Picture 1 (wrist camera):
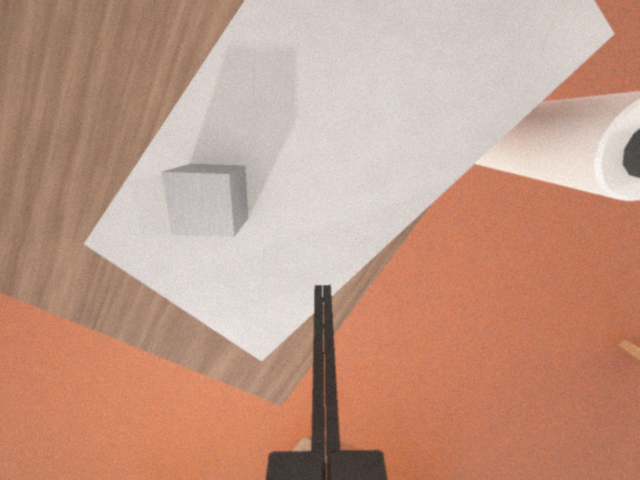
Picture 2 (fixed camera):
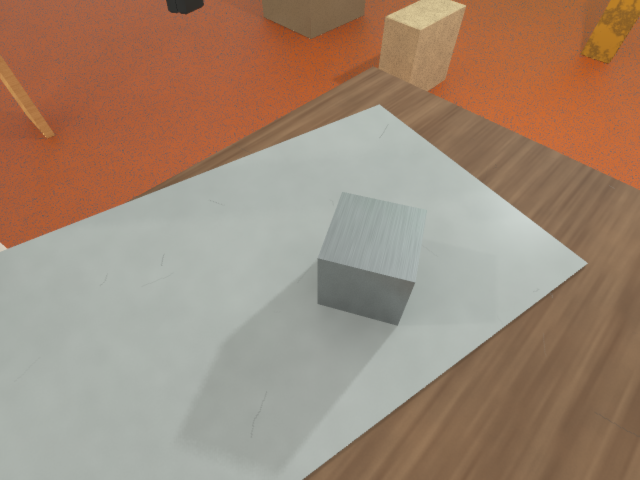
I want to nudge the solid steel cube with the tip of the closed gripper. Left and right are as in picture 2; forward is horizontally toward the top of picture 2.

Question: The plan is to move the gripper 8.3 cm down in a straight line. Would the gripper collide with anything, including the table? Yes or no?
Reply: No
